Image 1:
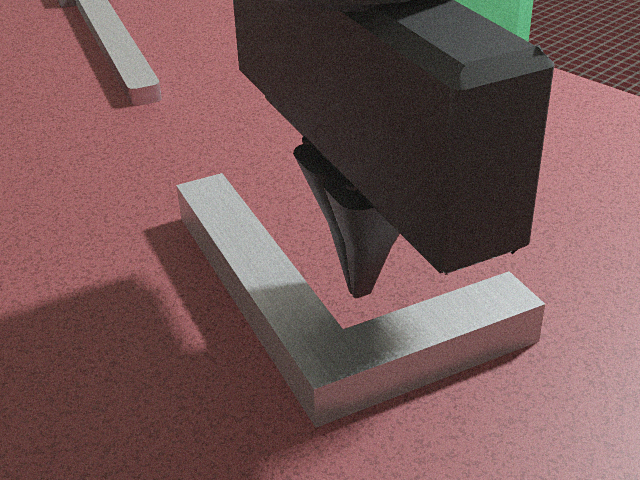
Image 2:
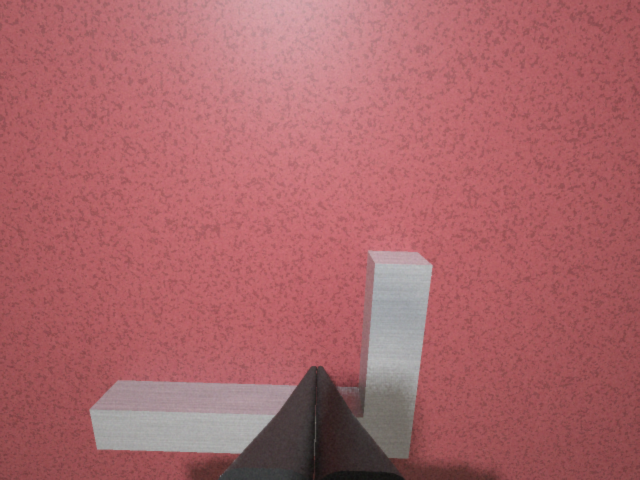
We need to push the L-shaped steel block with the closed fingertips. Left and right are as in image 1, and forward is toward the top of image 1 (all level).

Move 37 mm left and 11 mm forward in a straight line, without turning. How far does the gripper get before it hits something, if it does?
About 19 mm
